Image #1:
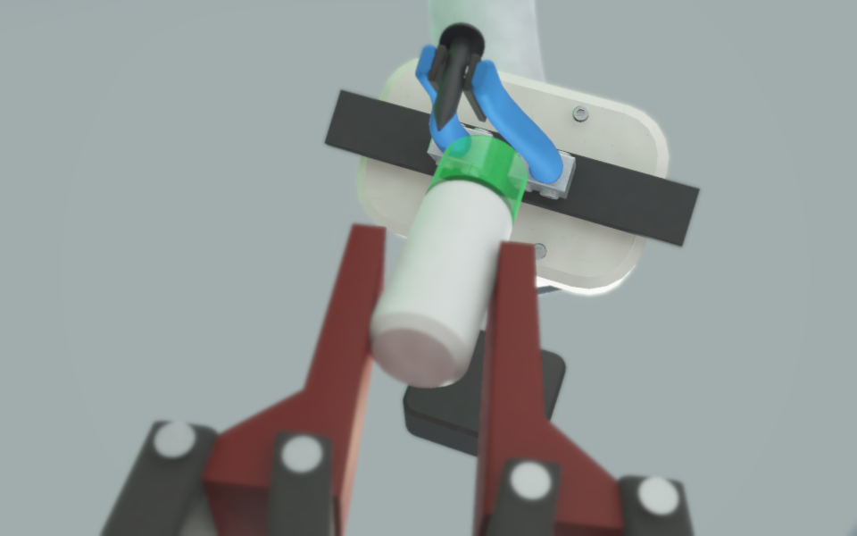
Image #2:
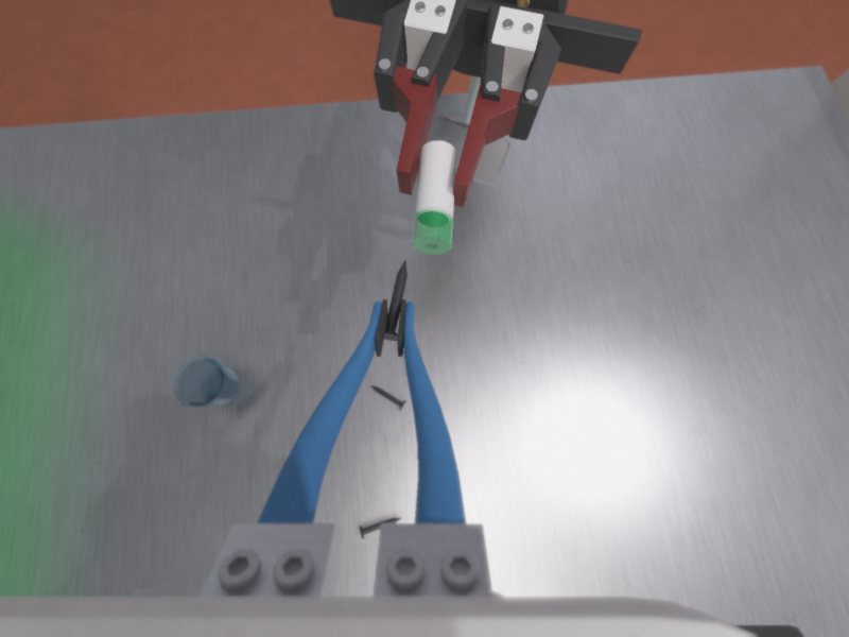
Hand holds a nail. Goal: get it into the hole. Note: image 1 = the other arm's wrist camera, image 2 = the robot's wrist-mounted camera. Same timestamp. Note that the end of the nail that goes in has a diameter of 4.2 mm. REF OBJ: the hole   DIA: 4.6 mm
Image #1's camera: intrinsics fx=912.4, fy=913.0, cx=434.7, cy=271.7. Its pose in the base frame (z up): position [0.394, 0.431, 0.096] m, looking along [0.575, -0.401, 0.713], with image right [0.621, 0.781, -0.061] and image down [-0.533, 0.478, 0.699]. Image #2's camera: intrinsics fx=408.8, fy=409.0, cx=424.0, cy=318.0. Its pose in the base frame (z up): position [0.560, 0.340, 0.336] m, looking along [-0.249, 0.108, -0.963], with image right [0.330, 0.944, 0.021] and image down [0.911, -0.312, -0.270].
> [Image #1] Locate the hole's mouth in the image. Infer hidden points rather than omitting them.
x=484, y=170
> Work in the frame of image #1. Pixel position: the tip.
x=439, y=129
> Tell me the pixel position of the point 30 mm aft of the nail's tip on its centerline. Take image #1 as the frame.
x=461, y=45
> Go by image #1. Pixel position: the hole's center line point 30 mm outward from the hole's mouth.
x=518, y=78
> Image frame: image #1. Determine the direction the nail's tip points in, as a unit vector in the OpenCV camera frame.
[-0.15, 0.67, -0.73]
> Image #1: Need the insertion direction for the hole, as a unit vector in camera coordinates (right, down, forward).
[-0.26, 0.67, -0.70]
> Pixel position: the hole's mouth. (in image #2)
x=431, y=246
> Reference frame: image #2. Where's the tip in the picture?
x=405, y=260
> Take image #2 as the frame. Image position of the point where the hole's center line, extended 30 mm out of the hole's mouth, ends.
x=426, y=321
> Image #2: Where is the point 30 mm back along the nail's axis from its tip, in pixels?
x=389, y=335
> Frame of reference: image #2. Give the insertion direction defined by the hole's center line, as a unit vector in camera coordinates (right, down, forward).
[0.07, -0.96, 0.28]
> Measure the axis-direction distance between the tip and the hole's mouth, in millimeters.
5.7 mm
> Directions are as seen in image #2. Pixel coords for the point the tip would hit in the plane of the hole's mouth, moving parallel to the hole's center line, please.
x=406, y=247
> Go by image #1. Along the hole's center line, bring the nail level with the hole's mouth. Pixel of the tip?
x=430, y=148
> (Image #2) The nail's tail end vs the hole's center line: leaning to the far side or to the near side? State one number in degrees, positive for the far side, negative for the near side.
-1
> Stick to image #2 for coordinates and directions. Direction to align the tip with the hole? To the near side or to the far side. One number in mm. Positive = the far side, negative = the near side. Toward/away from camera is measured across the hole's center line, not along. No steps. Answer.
-2.4
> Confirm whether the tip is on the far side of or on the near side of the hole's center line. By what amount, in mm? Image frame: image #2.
Far side, 2.4 mm
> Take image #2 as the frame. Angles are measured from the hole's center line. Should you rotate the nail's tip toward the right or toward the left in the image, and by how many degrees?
Toward the left, 6°
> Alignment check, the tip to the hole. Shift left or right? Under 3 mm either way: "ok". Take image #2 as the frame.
Right
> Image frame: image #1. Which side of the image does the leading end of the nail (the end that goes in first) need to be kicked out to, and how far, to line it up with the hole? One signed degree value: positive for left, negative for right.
6°
